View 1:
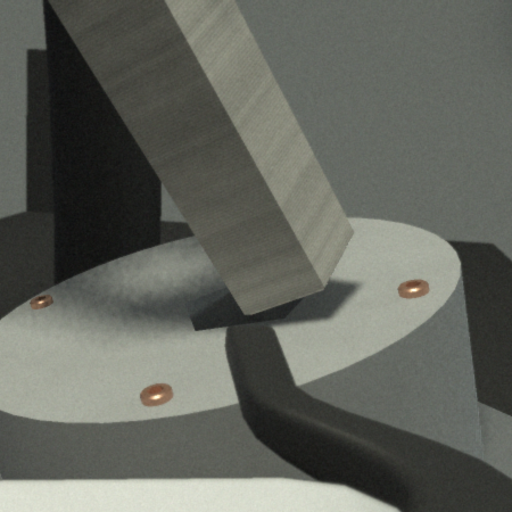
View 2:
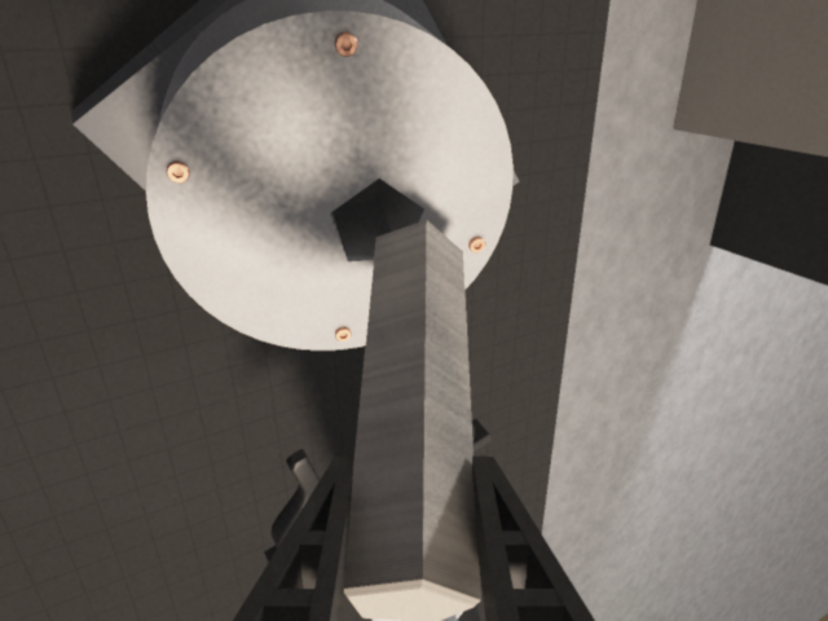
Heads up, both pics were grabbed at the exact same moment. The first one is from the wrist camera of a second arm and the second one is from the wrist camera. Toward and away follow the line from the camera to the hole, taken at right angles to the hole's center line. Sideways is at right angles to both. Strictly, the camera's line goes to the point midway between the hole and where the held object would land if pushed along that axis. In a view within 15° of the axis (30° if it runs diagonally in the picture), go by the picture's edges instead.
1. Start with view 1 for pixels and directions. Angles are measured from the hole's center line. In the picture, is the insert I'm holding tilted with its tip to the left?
No
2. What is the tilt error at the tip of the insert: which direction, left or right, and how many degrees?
Right, 17°
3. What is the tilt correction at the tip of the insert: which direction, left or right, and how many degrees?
Left, 17°
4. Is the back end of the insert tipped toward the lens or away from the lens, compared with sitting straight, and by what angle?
Toward the lens, 10°
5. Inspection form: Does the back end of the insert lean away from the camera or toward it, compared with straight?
The back end leans 10° toward the camera.
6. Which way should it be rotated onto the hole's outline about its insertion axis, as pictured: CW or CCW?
CCW
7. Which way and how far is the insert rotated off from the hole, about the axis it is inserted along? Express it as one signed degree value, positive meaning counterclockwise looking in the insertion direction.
-5°
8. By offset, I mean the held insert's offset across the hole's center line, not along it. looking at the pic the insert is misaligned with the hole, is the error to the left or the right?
to the right
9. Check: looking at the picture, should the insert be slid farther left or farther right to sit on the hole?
Farther left
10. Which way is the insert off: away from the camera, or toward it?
toward
